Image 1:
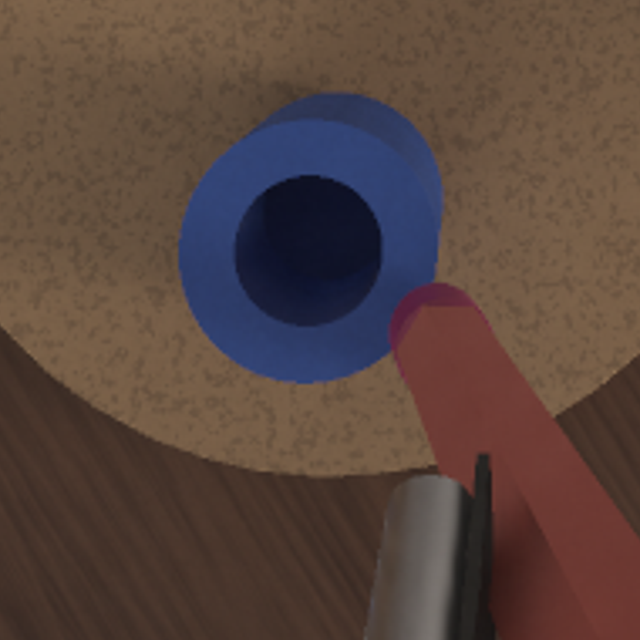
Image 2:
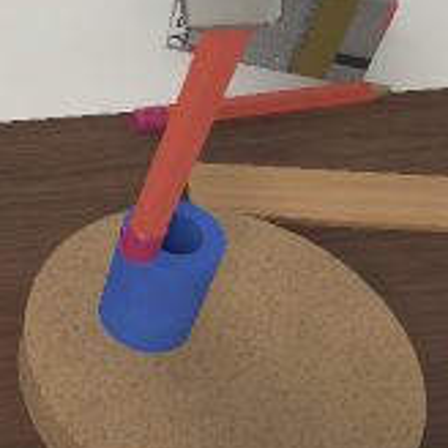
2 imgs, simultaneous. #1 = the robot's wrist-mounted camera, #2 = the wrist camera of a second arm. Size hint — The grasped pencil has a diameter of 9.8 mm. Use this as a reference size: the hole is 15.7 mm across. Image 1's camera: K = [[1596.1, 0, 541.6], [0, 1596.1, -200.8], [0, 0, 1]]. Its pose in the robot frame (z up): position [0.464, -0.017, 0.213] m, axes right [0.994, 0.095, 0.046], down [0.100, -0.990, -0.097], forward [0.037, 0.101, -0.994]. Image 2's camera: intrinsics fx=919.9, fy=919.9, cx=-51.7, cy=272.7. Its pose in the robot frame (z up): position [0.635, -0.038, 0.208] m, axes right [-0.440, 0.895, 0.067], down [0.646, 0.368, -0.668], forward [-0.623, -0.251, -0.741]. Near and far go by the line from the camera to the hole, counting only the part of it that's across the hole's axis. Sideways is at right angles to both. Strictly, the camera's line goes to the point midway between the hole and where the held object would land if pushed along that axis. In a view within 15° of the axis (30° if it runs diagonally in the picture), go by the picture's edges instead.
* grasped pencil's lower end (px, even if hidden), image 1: (435, 330)
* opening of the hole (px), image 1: (308, 250)
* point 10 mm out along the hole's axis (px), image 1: (298, 269)
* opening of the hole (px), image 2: (174, 233)
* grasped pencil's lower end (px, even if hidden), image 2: (137, 250)
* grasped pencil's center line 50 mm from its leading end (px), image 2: (195, 109)
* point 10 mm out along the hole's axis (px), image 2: (184, 205)
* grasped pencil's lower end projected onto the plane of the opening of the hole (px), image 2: (134, 258)
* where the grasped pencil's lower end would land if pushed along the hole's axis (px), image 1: (436, 323)

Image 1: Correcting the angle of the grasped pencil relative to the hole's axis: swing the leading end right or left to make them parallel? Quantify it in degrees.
right, 6°

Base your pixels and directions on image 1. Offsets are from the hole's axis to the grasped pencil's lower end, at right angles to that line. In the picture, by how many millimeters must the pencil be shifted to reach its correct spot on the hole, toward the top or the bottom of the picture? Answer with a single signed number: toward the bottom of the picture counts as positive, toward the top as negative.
-7.6 mm

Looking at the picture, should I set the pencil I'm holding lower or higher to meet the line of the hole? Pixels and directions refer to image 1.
higher

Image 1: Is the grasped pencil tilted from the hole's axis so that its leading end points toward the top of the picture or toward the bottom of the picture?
down

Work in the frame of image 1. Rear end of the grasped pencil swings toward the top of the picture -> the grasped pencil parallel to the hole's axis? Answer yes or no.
no

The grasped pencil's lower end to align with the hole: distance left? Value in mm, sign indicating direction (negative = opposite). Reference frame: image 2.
-7.4
